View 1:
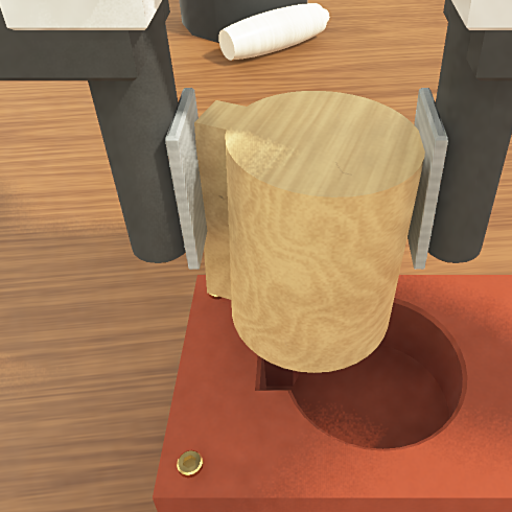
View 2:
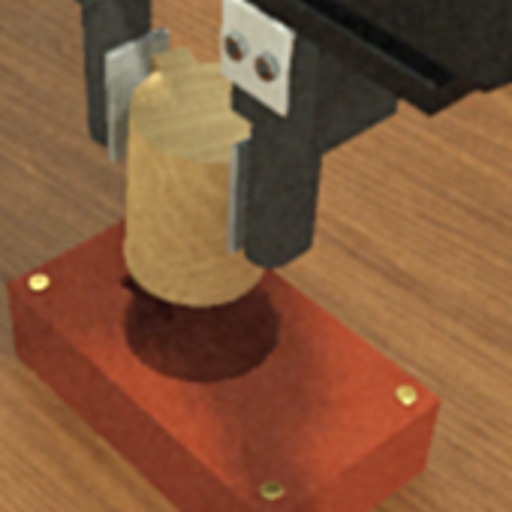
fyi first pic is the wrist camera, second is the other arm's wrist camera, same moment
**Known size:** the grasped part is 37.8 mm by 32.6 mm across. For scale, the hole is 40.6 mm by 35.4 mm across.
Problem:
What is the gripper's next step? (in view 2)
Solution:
Tilt the grasped part's tail end 3.0 degrees to the left, pivoting on its bottom. Roll it 18.0 degrees anticlockwise, as seen from its tail end. Move the grasped part 2 mm to the right and 16 mm nearer to the camera. Then guide it straight in.
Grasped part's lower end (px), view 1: (310, 306)
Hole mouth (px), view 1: (374, 362)
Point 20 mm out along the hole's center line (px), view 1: (382, 296)
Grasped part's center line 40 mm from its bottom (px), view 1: (325, 141)
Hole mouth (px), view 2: (201, 323)
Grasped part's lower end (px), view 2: (195, 254)
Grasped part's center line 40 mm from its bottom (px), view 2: (207, 114)
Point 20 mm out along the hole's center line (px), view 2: (203, 258)
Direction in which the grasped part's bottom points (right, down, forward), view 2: [-0.06, 0.60, 0.79]
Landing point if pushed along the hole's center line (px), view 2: (195, 275)
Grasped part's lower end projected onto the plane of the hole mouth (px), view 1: (310, 326)
